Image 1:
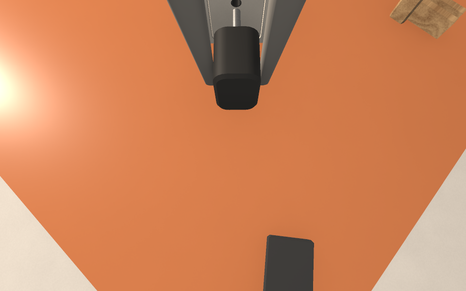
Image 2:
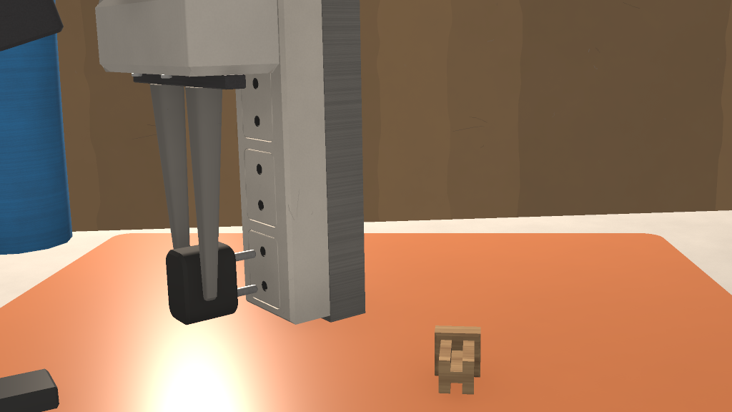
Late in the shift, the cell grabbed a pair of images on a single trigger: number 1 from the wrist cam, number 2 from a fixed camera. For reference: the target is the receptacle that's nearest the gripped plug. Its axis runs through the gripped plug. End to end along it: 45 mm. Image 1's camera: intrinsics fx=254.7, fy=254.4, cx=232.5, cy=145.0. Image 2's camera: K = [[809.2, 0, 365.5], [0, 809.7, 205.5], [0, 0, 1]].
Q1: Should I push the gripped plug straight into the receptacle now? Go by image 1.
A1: Yes. It's lined up and straight, so slide it straight in.

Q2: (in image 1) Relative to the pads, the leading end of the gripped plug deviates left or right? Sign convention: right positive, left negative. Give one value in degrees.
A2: 0

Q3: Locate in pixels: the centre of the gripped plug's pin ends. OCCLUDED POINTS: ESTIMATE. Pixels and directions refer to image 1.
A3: (236, 24)

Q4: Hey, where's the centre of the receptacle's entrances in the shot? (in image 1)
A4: (236, 16)

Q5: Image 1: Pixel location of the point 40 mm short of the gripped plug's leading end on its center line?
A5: (236, 87)

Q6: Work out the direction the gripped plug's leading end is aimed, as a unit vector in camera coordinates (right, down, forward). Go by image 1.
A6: [0.00, -0.96, 0.29]

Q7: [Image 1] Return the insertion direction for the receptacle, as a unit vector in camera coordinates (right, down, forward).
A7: [0.00, -0.96, 0.29]

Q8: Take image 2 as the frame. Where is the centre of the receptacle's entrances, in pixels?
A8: (263, 268)

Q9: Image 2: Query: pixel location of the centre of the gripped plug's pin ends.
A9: (255, 271)

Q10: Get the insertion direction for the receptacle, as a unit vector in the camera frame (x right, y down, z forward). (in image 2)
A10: [0.79, -0.14, 0.60]

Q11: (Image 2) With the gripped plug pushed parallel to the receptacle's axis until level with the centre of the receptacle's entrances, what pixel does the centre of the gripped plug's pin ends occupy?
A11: (263, 269)

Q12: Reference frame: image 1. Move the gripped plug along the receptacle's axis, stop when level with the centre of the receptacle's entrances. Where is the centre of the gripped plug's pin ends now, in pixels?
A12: (236, 16)
